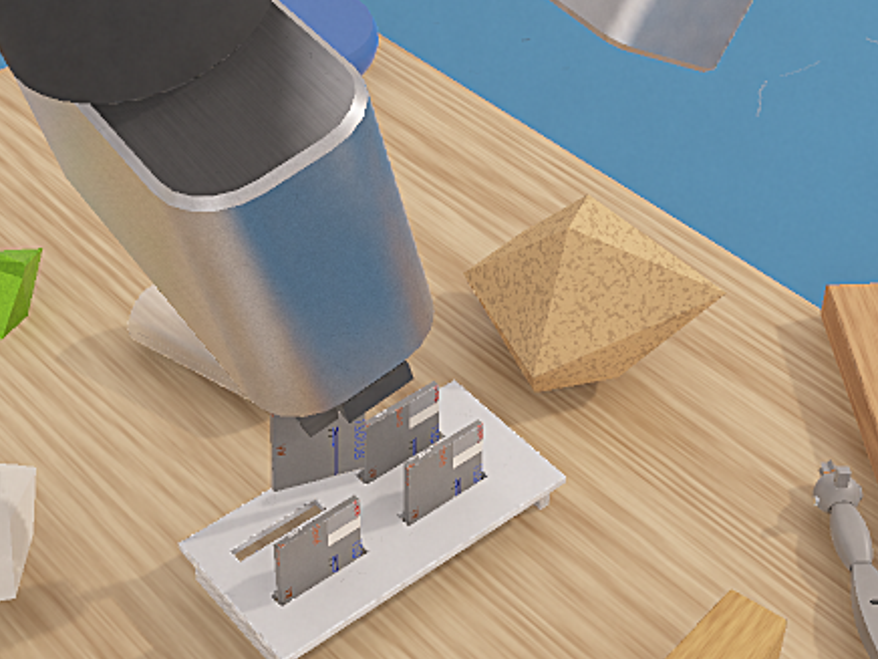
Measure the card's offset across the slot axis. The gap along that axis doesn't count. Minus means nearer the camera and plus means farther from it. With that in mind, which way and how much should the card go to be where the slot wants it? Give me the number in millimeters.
-8 mm
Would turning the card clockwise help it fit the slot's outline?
No.
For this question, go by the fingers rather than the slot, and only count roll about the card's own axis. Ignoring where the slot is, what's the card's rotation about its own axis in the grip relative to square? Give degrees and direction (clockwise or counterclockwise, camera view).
11.7° clockwise
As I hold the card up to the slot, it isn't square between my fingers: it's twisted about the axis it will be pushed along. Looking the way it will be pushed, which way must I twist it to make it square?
Counterclockwise
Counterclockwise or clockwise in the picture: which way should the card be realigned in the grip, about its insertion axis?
counterclockwise
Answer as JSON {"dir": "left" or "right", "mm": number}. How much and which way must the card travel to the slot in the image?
{"dir": "left", "mm": 11}
